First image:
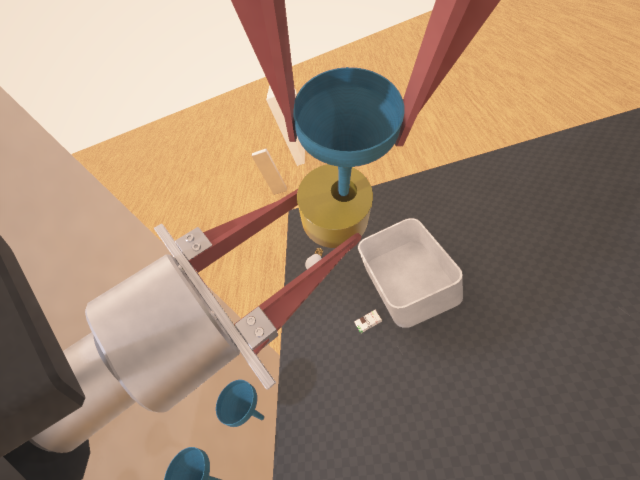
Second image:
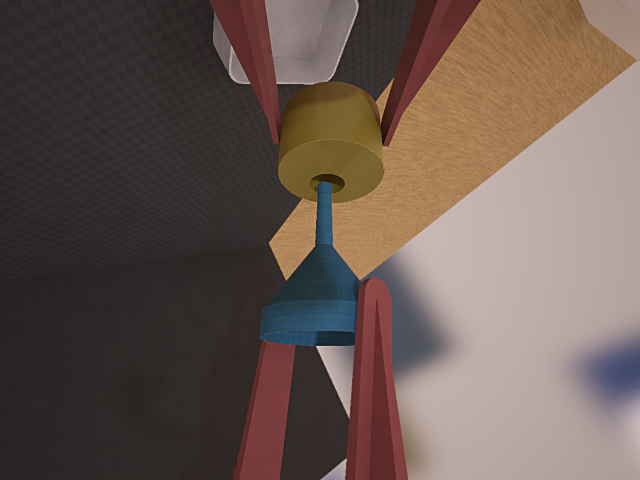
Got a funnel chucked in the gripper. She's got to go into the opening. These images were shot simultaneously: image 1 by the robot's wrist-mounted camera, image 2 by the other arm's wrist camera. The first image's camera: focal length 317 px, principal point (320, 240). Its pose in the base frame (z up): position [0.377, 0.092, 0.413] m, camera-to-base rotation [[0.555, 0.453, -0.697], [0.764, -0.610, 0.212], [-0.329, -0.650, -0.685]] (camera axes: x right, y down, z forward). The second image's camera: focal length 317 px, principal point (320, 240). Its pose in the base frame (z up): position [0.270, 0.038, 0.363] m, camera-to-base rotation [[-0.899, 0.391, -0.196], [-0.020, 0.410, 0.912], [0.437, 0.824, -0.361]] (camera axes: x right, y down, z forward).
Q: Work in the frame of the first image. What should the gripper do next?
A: It's lined up and straight, so push it straight in.
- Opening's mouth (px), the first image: (343, 190)
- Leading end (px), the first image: (343, 191)
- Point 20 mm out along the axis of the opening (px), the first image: (344, 172)
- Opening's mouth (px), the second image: (327, 184)
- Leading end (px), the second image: (324, 185)
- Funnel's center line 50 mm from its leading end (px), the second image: (323, 286)
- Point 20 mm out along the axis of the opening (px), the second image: (326, 220)
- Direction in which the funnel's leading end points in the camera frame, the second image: [0.02, -0.91, 0.41]
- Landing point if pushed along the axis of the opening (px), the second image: (324, 182)
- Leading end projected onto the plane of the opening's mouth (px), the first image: (343, 192)
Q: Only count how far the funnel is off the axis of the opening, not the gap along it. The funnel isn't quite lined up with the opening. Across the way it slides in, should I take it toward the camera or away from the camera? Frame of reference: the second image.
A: away
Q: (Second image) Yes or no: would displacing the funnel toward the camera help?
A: No
